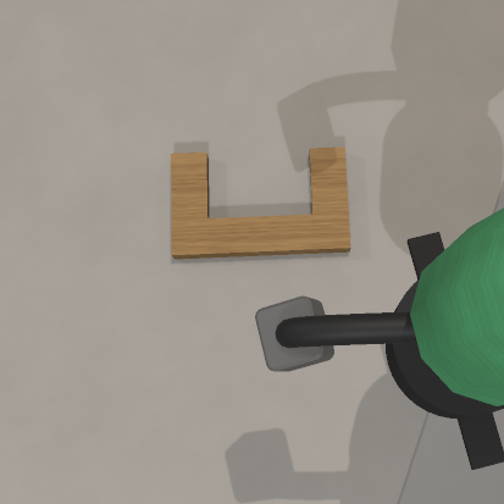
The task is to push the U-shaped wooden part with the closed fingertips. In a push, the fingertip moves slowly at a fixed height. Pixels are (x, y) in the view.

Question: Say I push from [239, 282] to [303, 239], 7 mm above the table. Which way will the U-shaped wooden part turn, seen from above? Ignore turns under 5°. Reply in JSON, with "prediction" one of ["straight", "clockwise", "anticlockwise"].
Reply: {"prediction": "anticlockwise"}
